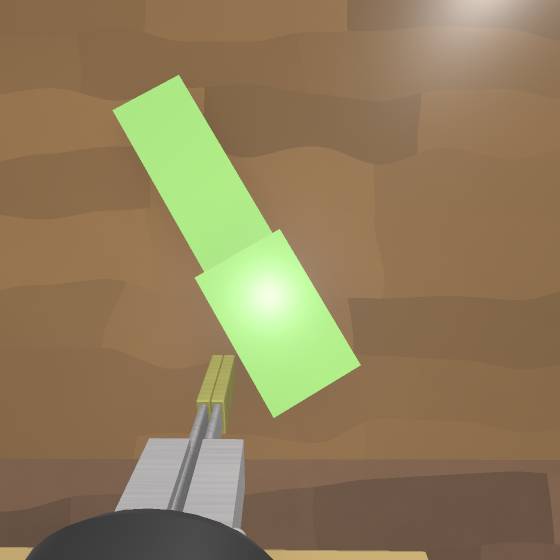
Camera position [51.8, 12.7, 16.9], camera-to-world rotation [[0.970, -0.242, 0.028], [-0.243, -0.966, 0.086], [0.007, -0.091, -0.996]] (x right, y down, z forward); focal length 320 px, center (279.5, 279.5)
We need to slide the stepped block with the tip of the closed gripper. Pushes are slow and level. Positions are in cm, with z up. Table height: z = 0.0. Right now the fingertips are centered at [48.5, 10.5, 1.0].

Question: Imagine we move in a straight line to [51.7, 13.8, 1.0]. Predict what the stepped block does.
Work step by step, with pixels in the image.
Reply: The push goes from [224, 369] to [272, 287].
In the image, it goes mostly up.
The center of mass is at [249, 271].
The push's line passes right of the center of mass.
Pushing up, right of the center of mass, turns it counterclockwise.
Answer: It slides, and turns counterclockwise by about 15° (seen from above).
